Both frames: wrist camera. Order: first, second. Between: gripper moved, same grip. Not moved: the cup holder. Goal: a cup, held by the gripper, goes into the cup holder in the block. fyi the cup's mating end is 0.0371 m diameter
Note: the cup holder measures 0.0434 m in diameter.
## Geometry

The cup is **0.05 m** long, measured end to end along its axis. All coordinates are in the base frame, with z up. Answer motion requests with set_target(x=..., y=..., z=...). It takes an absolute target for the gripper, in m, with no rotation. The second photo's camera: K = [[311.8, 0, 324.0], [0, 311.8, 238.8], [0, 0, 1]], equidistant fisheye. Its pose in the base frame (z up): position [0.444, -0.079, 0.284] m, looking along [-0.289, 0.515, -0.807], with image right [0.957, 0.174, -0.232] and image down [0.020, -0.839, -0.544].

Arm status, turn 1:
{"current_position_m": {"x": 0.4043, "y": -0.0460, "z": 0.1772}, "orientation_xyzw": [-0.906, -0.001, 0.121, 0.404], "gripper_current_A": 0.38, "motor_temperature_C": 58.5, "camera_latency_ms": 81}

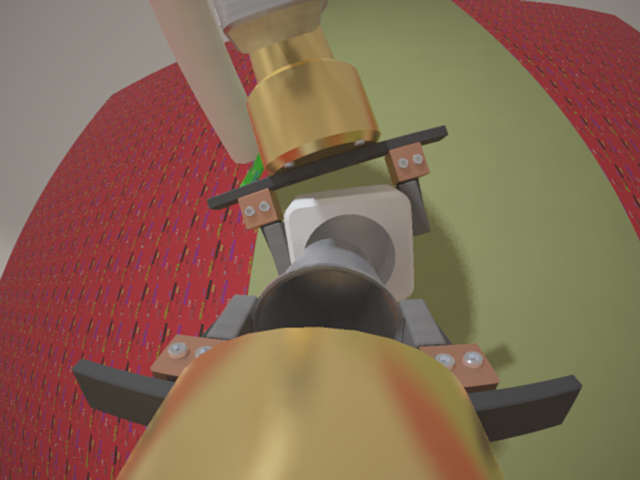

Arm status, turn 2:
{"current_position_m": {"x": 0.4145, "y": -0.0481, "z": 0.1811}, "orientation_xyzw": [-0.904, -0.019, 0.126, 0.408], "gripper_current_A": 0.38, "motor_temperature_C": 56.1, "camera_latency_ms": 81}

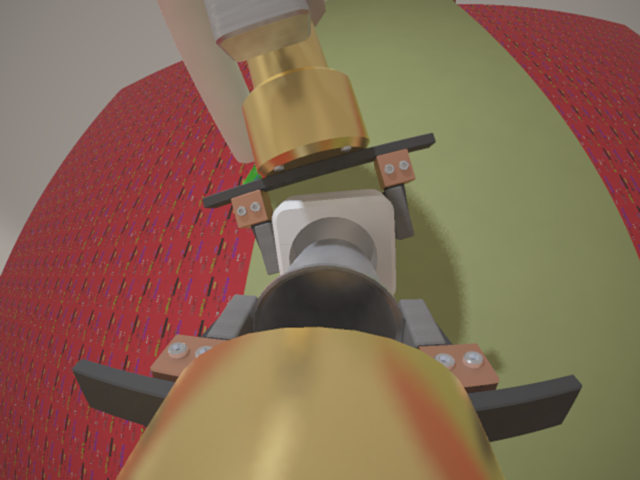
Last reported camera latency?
81 ms
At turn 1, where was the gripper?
{"x": 0.4043, "y": -0.0460, "z": 0.1772}
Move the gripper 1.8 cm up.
set_target(x=0.4145, y=-0.0481, z=0.1991)
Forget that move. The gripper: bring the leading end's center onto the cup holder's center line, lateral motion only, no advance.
set_target(x=0.4147, y=-0.0451, z=0.1845)
